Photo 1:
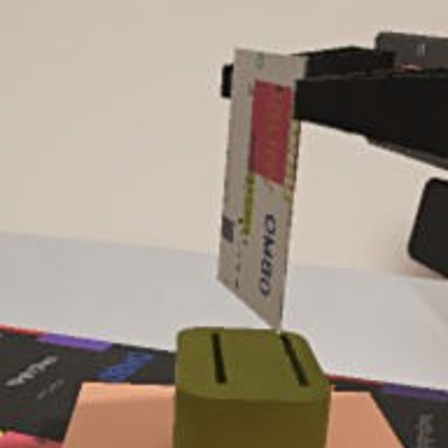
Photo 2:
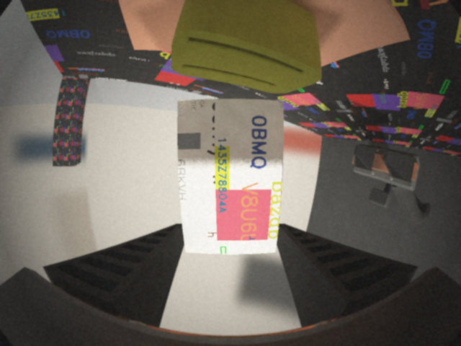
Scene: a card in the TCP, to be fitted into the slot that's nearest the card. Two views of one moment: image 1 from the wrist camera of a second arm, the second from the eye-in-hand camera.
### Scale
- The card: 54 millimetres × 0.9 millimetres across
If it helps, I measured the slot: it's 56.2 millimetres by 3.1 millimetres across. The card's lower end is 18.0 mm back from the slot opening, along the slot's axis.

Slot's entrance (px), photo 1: [218, 354]
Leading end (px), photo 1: [246, 304]
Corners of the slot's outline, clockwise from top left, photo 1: [211, 331], [219, 332], [227, 383], [217, 382]
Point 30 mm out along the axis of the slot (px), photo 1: [223, 270]
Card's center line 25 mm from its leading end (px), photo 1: [252, 234]
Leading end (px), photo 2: [230, 98]
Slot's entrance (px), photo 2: [232, 74]
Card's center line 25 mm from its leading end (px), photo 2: [230, 148]
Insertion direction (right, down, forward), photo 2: [0.09, -0.99, -0.14]
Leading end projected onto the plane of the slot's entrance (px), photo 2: [233, 67]
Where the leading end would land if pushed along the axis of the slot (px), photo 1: [242, 353]
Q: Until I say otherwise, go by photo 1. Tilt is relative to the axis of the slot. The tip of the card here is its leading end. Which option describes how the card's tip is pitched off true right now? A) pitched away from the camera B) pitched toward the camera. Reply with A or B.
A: A
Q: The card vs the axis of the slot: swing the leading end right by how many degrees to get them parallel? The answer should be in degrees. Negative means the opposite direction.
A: 0.9
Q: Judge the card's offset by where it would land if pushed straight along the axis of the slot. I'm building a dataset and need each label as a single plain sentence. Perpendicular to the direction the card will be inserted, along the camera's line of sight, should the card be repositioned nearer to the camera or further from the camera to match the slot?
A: It should be repositioned nearer to the camera.
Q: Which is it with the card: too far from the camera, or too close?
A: Too far from the camera, 3.2 mm.
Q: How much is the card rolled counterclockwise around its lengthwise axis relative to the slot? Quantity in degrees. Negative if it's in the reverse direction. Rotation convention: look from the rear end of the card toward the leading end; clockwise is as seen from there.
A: 18.7
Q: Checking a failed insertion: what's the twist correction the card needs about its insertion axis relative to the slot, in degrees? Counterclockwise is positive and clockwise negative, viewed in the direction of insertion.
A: -18.7°
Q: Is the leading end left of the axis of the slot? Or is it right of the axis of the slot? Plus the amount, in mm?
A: 8.4 mm right
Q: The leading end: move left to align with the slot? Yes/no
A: Yes
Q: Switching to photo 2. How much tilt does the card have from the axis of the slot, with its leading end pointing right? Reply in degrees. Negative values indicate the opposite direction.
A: -5.5
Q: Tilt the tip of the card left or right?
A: Right
